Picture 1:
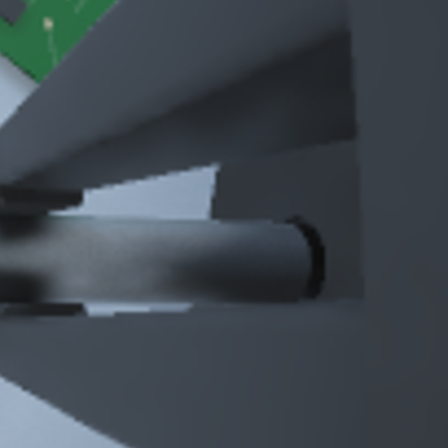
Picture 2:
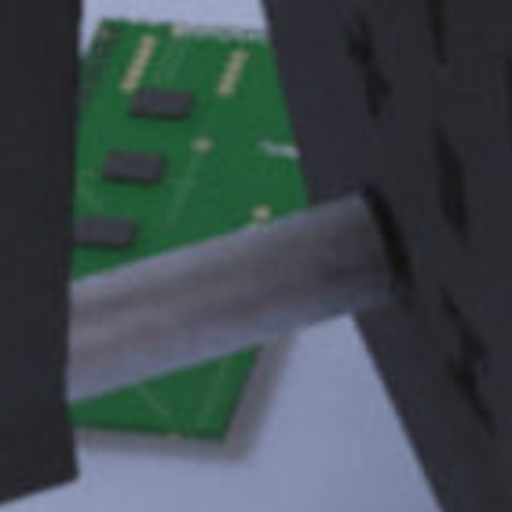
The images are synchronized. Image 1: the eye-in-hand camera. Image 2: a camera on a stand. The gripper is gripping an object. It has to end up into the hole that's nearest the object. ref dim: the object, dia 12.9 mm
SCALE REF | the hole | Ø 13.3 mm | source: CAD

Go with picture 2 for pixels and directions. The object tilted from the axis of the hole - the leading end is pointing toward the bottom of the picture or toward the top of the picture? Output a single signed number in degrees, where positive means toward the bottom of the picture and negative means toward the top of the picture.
0

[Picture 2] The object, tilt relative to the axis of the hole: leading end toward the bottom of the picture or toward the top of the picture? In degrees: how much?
0°
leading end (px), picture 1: (289, 264)
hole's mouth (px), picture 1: (296, 264)
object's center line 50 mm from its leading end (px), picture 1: (4, 259)
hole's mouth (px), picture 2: (387, 244)
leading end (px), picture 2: (376, 247)
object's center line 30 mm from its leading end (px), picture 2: (131, 323)
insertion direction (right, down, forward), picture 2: [0.90, -0.30, 0.30]
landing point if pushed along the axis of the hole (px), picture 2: (387, 244)
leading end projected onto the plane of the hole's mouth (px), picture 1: (296, 264)
